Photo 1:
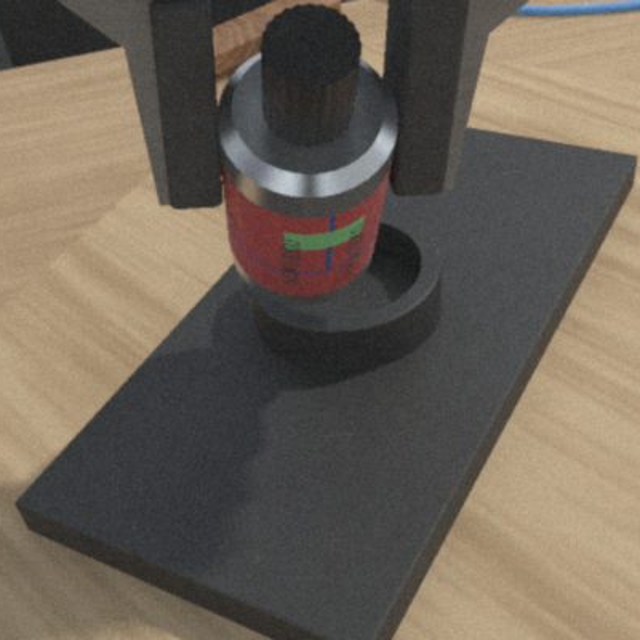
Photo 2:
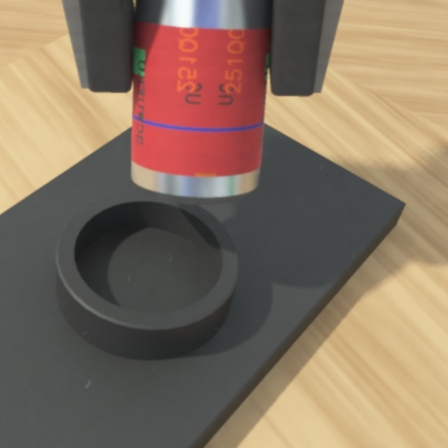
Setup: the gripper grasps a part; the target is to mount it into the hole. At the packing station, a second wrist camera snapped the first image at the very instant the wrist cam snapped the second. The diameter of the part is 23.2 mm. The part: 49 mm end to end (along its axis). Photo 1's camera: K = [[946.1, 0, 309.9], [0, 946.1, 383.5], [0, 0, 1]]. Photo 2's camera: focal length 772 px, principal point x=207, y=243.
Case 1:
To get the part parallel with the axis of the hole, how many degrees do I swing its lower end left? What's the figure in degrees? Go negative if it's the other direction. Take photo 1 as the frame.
-6

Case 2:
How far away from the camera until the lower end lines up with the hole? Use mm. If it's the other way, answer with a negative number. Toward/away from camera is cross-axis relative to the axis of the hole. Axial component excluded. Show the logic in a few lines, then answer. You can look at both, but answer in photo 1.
Photo 1: lower end at x=301, y=244, hole at x=342, y=265
Photo 2: lower end at x=194, y=189, hole at x=149, y=253
Let g be the gap along the axis, d the offset away from photo 1's camera, and s the offset to the right in photo 1
s ≈ -6.5 mm
In photo 1 it looks 4.0 mm out along the axis: 0.79 g + 0.61 d + 0.01 s = 4.0
In photo 2 it looks 12.7 mm out along the axis: 0.67 g - 0.74 d + 0.02 s = 12.7
Solving: g = 10.9 mm, d = -7.5 mm
Final answer: 7.5

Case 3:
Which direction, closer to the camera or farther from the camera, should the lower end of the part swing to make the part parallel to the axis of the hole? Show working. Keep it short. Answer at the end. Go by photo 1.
If it were straight, the part would be seen about 54° from end-on
It's seen about 28° from end-on
Its tail end leans 54 - 28 = 26° closer to the camera, so its lower end points farther from the camera
Final answer: closer
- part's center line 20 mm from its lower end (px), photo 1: x=304, y=179
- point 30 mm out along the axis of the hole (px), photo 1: x=325, y=110
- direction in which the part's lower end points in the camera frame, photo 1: [-0.03, 0.33, 0.94]
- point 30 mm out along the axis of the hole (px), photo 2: x=165, y=127
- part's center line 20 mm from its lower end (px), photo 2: x=200, y=78
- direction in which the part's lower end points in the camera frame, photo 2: [-0.05, 0.94, 0.34]
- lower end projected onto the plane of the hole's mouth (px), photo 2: x=187, y=230
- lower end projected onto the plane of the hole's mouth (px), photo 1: x=309, y=296

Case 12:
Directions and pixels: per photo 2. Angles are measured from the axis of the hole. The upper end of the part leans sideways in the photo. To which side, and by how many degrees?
Left, 6°

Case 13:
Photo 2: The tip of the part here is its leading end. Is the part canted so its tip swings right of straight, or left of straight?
Right

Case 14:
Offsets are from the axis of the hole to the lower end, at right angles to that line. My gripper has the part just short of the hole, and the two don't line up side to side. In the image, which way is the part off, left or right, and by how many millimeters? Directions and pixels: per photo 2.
Right, 6.4 mm
